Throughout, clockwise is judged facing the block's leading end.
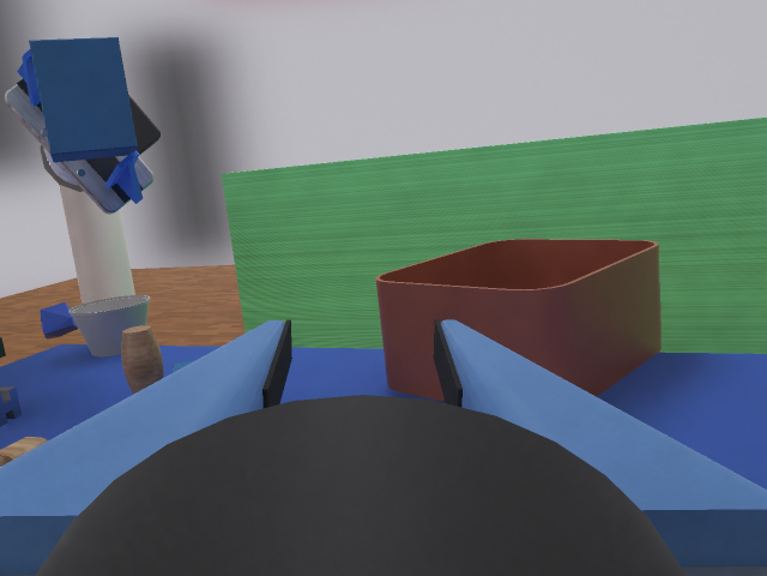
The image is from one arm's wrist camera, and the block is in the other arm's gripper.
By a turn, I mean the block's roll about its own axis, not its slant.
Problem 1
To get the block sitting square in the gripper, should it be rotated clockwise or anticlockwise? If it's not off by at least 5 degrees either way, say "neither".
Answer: anticlockwise
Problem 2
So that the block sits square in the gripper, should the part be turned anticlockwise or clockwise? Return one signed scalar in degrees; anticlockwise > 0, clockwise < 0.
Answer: 31.7
